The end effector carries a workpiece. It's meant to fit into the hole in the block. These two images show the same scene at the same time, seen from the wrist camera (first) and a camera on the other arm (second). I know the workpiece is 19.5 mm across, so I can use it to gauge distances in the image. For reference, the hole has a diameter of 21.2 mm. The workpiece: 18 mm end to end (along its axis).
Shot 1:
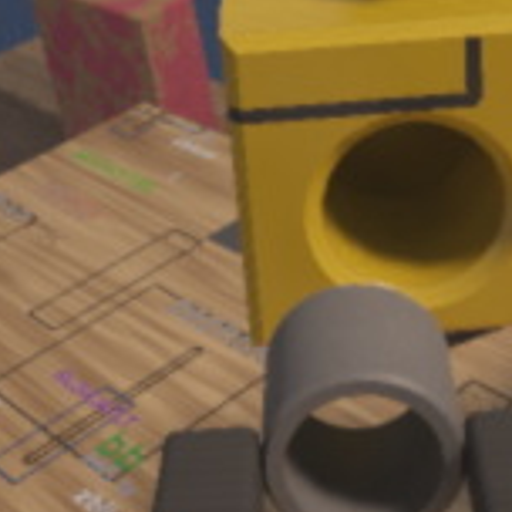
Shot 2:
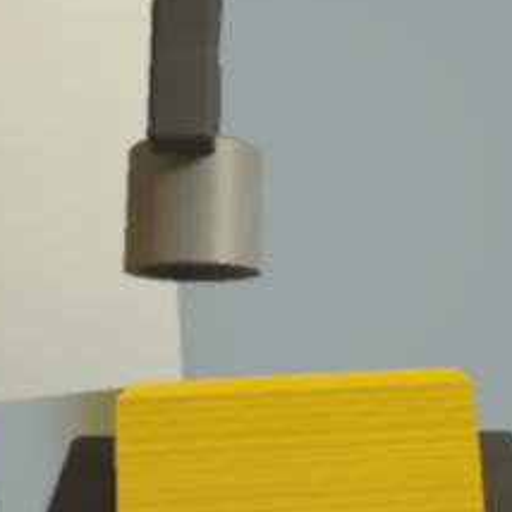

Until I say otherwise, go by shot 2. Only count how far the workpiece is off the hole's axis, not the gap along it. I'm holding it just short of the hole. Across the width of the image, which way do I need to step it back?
To the right.

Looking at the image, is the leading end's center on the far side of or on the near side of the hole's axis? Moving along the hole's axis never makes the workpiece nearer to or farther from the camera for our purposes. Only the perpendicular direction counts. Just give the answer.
far side

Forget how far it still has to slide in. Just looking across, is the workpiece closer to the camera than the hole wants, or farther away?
farther away

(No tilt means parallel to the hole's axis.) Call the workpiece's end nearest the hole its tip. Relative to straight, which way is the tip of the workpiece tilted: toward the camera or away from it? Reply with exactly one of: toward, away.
toward

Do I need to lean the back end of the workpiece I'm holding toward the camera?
Yes.
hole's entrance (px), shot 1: (415, 213)
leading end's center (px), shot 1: (357, 366)
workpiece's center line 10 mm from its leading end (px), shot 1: (360, 418)
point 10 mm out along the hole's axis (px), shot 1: (426, 257)
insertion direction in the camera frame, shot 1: [-0.05, -0.39, 0.92]
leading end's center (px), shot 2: (192, 272)
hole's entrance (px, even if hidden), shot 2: (265, 378)
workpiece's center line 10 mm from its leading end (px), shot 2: (194, 203)
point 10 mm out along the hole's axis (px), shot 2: (261, 302)
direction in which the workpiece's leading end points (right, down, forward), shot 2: [0.00, 0.97, -0.23]
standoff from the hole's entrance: 15 mm
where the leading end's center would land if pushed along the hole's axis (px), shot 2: (195, 383)
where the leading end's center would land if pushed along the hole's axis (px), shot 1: (348, 291)

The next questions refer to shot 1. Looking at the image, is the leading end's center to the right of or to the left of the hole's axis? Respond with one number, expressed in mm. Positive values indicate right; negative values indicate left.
-9
